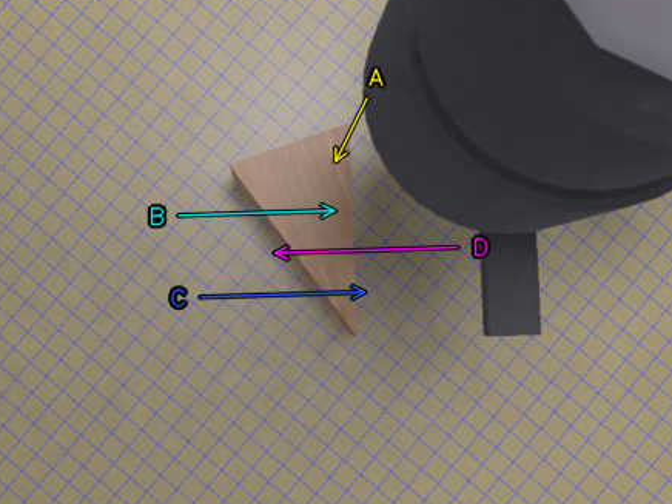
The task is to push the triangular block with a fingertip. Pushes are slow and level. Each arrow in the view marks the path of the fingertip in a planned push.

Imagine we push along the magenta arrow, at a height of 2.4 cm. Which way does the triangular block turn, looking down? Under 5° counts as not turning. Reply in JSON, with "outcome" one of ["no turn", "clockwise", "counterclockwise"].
{"outcome": "clockwise"}
